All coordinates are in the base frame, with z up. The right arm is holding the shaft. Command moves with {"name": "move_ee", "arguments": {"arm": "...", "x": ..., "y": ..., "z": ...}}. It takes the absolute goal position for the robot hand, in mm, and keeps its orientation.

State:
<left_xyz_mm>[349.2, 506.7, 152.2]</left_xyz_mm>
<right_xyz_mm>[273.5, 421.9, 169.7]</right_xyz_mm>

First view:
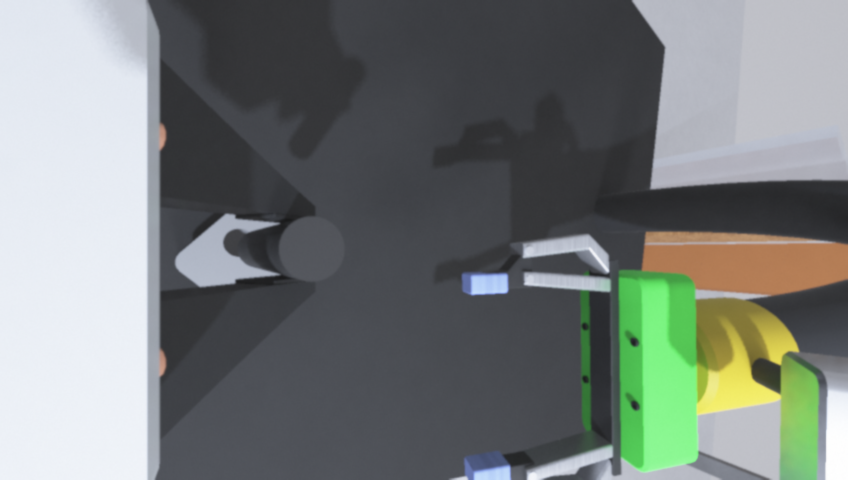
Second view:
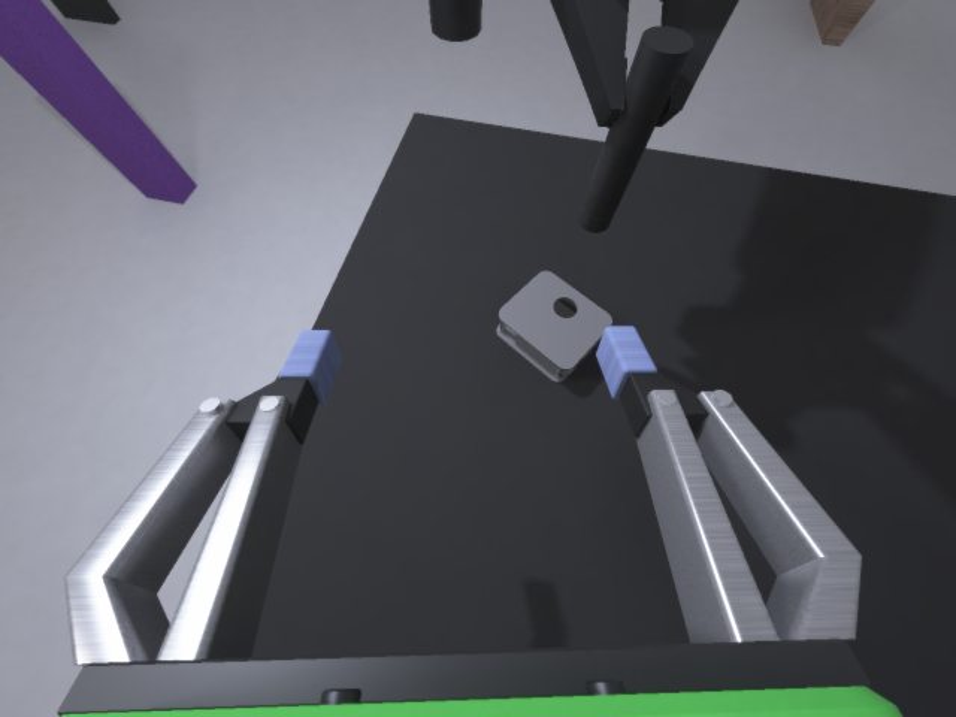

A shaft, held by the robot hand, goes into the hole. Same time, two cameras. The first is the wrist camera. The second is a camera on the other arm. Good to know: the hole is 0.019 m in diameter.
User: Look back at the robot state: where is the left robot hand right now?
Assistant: [349.2, 506.7, 152.2]
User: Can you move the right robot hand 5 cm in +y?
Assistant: {"name": "move_ee", "arguments": {"arm": "right", "x": 273.5, "y": 471.9, "z": 169.7}}
